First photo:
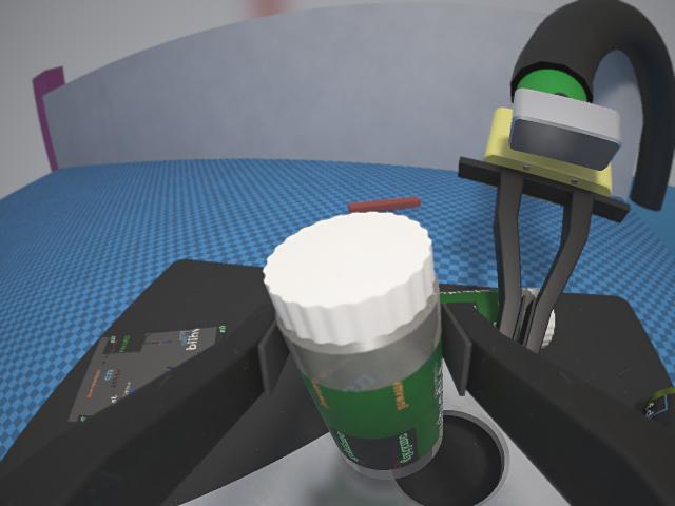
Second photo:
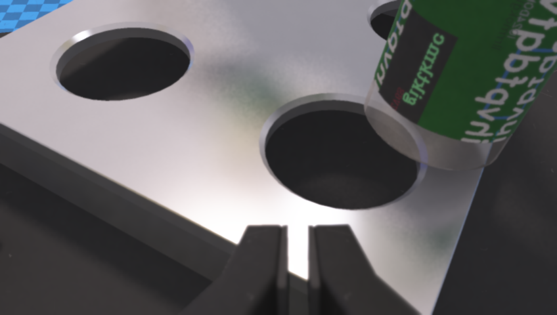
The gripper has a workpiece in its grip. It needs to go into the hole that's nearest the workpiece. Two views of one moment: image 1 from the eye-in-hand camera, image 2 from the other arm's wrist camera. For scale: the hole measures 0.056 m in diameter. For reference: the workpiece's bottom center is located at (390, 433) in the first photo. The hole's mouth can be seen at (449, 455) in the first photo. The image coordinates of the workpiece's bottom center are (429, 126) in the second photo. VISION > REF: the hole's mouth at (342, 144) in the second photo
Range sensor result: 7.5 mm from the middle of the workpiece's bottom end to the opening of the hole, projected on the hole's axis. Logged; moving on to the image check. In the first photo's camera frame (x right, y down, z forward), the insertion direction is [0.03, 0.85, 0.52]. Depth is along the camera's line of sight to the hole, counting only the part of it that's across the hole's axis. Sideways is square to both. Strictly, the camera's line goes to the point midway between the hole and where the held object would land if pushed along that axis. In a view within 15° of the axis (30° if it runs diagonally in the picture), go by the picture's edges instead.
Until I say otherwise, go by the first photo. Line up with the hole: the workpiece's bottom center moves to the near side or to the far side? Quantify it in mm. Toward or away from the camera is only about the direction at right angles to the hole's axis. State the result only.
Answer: 0 mm

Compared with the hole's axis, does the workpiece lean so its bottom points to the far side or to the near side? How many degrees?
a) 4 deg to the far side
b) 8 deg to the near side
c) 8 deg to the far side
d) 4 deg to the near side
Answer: a

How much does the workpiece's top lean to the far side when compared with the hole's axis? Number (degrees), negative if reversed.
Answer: -4

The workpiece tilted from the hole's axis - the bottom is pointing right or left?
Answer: Right

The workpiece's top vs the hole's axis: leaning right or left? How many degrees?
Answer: 9 deg left
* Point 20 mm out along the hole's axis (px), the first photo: (458, 435)
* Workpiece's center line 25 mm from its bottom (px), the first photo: (383, 405)
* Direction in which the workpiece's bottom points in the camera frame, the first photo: [0.20, 0.83, 0.52]
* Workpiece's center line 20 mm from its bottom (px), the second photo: (453, 78)
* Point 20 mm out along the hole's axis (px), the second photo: (351, 100)
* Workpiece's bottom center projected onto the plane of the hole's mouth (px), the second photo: (423, 142)
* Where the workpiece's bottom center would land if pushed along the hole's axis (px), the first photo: (389, 441)

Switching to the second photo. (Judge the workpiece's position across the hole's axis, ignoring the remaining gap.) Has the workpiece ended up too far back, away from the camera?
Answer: Yes
